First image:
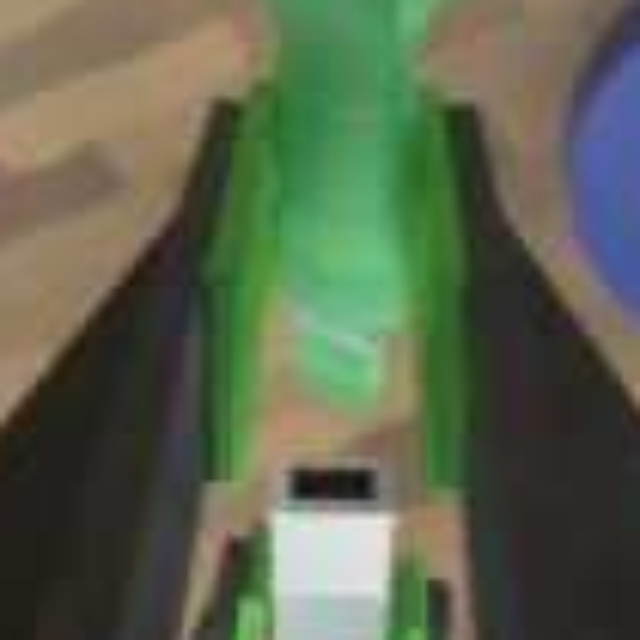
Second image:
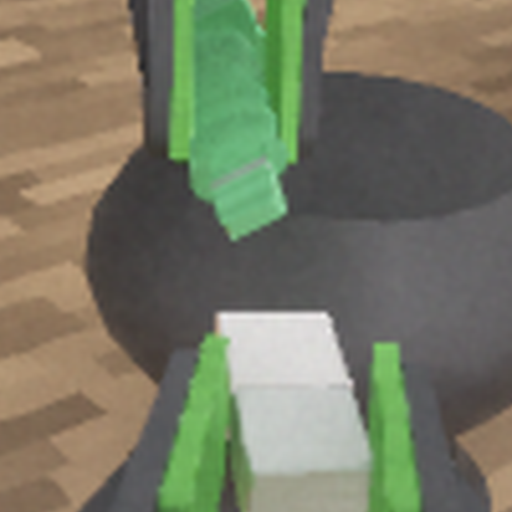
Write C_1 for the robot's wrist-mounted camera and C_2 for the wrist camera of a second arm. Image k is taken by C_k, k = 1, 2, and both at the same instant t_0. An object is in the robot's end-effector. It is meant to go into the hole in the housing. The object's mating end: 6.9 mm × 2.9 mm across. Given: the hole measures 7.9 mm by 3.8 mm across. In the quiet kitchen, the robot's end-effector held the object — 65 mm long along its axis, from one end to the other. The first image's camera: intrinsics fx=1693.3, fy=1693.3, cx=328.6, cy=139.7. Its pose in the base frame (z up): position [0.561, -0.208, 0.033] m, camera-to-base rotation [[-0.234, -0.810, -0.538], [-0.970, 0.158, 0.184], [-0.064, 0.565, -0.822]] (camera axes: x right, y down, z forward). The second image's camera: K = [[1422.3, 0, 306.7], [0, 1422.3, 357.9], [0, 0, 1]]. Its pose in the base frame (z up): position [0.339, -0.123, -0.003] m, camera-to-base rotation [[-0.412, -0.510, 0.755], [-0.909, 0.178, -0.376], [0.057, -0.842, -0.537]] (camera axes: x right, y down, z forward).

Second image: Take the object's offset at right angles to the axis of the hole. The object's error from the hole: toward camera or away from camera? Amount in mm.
Toward camera, 4 mm.
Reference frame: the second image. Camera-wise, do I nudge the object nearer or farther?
farther
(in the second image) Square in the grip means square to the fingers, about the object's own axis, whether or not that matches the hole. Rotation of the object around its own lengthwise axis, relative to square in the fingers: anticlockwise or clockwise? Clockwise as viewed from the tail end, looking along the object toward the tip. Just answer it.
clockwise
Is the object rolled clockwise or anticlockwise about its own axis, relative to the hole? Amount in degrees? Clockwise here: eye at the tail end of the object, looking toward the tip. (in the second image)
clockwise, 31 degrees
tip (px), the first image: (339, 388)
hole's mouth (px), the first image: (331, 484)
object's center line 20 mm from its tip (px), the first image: (342, 209)
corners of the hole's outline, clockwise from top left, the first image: (290, 467), (374, 469), (373, 501), (288, 499)
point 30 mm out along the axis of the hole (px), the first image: (335, 242)
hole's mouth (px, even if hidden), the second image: (269, 341)
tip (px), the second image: (254, 219)
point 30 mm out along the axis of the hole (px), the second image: (231, 193)
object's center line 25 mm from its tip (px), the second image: (225, 114)
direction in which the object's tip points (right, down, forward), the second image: [0.17, 0.59, -0.79]
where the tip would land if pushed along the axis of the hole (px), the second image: (278, 307)
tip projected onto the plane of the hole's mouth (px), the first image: (336, 519)
